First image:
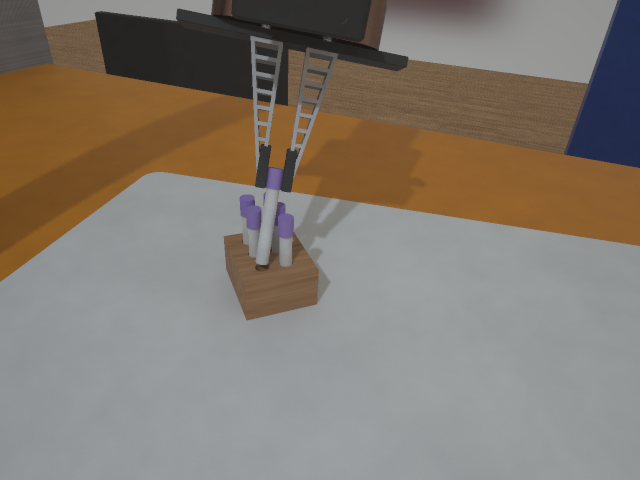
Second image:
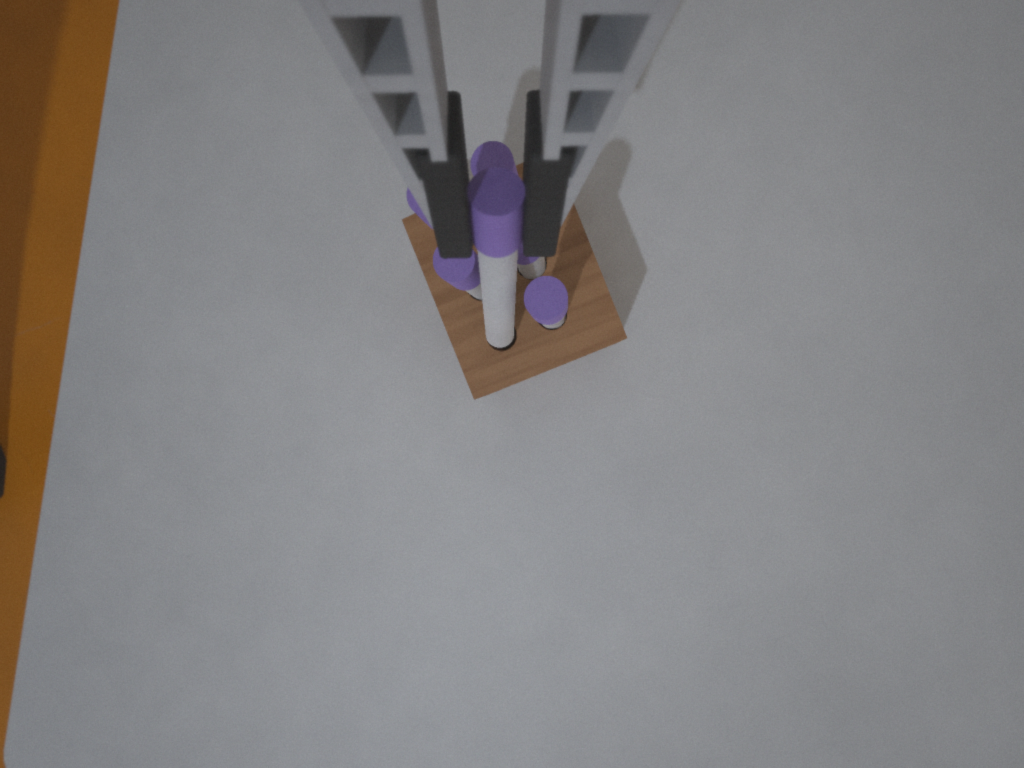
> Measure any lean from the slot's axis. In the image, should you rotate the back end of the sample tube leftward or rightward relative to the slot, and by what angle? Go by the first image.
Leftward, 10°

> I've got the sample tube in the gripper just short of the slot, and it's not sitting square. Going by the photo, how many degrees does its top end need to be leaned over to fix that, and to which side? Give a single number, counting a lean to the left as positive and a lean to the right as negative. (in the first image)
10°

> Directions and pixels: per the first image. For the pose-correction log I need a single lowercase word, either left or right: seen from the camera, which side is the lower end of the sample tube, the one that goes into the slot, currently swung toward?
left

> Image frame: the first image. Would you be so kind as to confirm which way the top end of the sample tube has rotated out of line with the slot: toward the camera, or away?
Away

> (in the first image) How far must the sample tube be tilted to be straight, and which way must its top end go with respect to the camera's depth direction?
19 degrees, top end toward the camera

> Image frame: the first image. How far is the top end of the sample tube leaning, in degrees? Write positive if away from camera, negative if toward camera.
+19°
